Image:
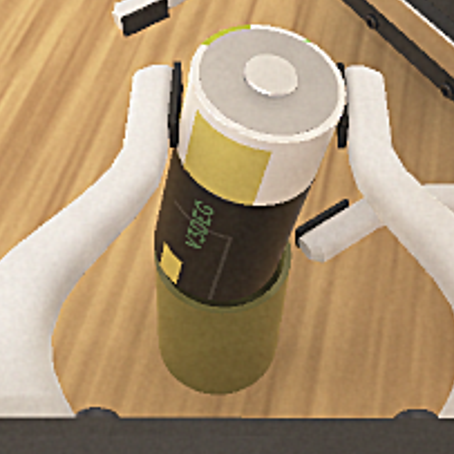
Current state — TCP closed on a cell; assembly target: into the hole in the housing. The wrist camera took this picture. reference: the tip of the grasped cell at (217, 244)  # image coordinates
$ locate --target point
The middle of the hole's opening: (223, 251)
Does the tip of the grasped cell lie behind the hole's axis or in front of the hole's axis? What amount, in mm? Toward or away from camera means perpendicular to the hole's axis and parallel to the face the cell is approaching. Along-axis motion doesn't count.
6.3 mm in front
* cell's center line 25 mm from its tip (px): (240, 170)
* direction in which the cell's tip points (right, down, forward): [-0.21, 0.66, 0.72]
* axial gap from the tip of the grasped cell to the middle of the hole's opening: 12.5 mm
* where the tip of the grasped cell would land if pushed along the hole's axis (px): (215, 276)
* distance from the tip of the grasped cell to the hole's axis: 6.4 mm
